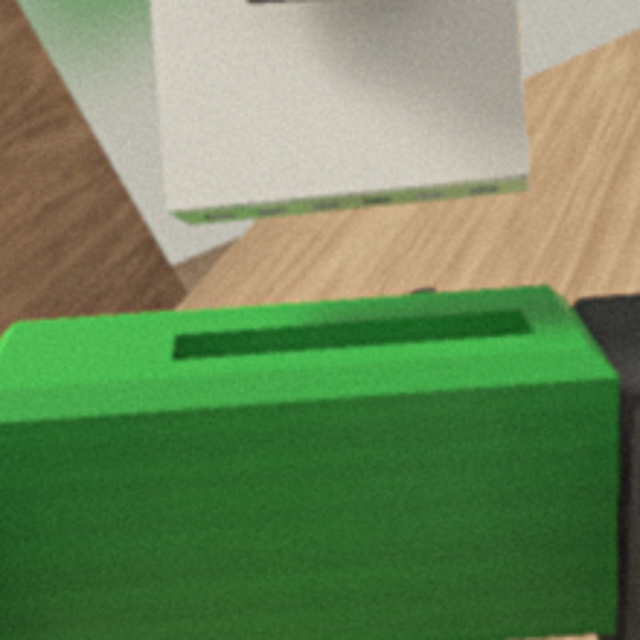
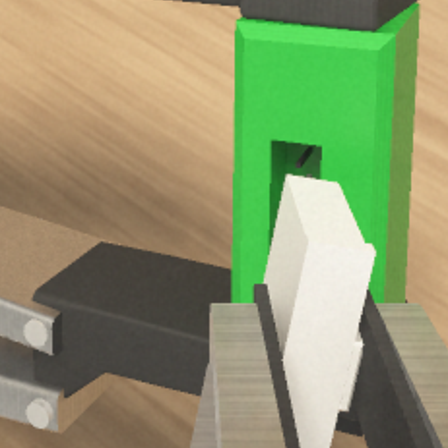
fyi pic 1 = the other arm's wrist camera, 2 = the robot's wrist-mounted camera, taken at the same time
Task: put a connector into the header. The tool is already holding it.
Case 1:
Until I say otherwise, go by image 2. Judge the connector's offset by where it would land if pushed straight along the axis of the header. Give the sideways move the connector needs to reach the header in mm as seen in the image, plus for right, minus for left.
-2 mm
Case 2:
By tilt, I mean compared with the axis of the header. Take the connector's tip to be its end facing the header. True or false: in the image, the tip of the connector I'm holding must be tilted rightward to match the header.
True
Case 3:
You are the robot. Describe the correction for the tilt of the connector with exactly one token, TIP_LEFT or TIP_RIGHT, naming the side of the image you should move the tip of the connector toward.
TIP_RIGHT
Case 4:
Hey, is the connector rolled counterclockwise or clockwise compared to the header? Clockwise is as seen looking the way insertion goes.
Clockwise
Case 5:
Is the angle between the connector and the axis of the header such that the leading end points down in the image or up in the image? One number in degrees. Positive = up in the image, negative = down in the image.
0.0
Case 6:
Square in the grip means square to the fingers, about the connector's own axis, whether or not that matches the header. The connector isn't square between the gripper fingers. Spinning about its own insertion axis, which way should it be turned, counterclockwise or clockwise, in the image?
counterclockwise
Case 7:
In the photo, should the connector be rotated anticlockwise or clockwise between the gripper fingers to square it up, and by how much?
It should be rotated 10.1° anticlockwise between the fingers.
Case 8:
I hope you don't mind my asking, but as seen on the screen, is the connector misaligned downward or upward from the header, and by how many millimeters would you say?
Downward, 1 mm
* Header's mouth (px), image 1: (350, 334)
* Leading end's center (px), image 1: (350, 203)
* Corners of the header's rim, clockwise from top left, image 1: (174, 334), (521, 309), (535, 334), (170, 361)
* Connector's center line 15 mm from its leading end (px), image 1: (336, 12)
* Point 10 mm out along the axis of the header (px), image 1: (343, 211)
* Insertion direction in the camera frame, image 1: [0.06, 0.92, 0.40]
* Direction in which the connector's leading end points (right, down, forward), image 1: [0.07, 1.00, 0.03]
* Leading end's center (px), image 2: (289, 279)
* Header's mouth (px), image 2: (293, 240)
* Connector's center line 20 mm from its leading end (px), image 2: (311, 364)
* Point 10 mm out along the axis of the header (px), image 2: (273, 271)
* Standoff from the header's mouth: 10 mm
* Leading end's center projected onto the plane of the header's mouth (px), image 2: (308, 247)
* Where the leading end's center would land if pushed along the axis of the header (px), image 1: (357, 325)
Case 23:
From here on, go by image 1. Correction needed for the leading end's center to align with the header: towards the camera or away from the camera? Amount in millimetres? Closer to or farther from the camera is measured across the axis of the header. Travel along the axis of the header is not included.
Towards, 2 mm
